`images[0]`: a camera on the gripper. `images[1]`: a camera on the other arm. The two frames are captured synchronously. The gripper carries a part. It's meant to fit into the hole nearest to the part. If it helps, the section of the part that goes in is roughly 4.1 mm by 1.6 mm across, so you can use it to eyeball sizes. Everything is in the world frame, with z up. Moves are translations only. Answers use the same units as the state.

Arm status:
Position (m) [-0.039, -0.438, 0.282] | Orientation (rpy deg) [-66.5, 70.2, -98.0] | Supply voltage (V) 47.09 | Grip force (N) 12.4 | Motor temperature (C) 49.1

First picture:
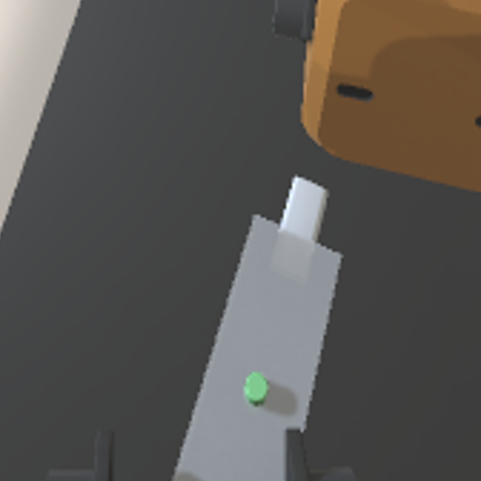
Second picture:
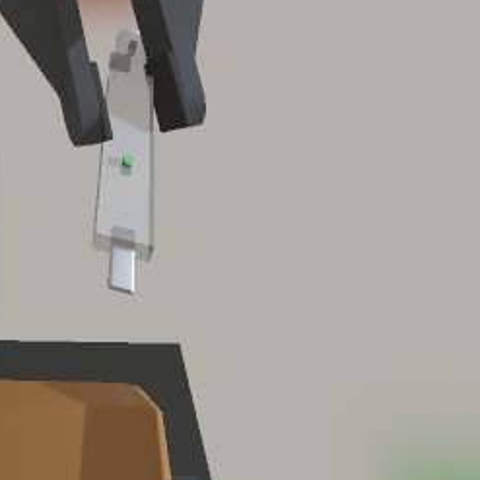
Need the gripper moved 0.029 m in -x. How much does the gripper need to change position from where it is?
[-0.029, 0.000, 0.000]
